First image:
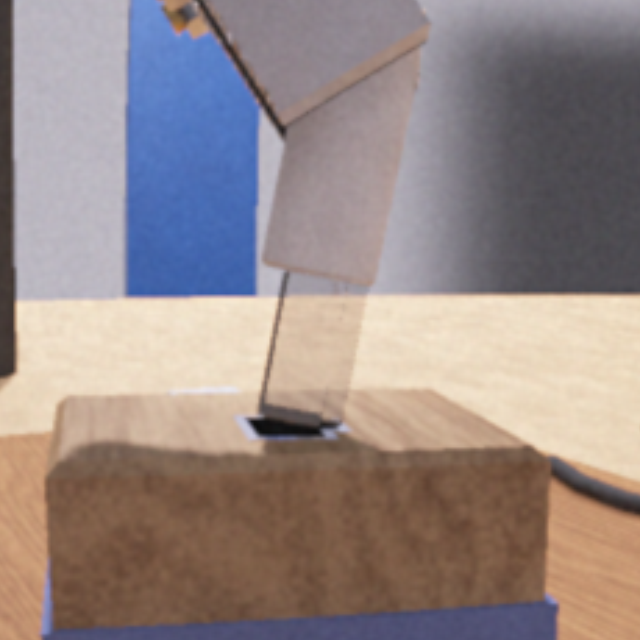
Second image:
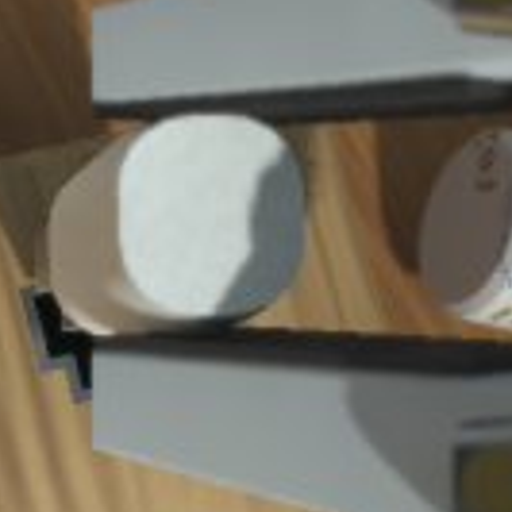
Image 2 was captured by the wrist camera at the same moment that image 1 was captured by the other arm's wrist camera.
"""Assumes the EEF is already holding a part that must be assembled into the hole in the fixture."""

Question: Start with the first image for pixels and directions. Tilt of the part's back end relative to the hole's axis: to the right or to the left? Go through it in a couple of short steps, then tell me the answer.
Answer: Tip at (290, 414)
30 mm back along its center line: (346, 135)
If it were straight, that would be at (294, 129)
The difference has a component of 52.3 px to the right
At about 9.58 px/mm, that's 52.3 / 9.58 = 5.5 mm
Its back end leans asin(5.5 / 30) = 11° that way, so its tip points to the left
Answer: Right
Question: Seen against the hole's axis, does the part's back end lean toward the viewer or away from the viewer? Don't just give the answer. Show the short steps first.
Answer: If it were straight, the part would be seen about 80° from end-on
It's seen about 82° from end-on
Its back end leans 82 - 80 = 2° away from the viewer, so its tip points toward the viewer
Answer: Away
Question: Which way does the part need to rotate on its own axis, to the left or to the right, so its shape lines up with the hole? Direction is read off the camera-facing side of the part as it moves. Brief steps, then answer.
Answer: Across its tip, its midline runs from (250, 406) to (331, 422)
Matched to the hole, that would run from (250, 408) to (330, 421)
So it's rolled about 13° to the left
Answer: Right
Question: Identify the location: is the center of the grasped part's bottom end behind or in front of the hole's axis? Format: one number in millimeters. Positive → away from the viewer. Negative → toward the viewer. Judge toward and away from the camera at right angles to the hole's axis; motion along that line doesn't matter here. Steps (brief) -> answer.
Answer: The first image: tip at (290, 414), hole at (283, 427)
The second image: tip at (97, 263), hole at (103, 313)
Let g be the gap along the axis, d the offset away from the first image's camera, and s the offset to the right in the first image
s ≈ 0.8 mm
In the first image it looks 1.3 mm out along the axis: 0.98 g + 0.18 d = 1.3
In the second image it looks -4.4 mm across the axis (down is positive): 0.99 d - 0.16 s = -4.4
Solving: g = 2.1 mm, d = -4.3 mm
Answer: -4.3
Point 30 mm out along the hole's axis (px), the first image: (286, 151)
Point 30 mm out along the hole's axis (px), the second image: (247, 279)
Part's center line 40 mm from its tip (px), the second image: (195, 221)
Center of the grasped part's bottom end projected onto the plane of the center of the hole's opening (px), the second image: (89, 266)
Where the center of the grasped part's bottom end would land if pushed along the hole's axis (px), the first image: (290, 434)
